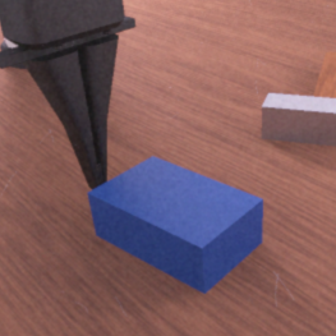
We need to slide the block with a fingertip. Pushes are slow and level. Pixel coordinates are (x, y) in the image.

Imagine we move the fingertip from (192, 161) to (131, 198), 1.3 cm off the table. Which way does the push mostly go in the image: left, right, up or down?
left

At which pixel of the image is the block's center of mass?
(176, 218)

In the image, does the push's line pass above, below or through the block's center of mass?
Above it

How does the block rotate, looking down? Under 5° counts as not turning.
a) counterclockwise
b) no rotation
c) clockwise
a
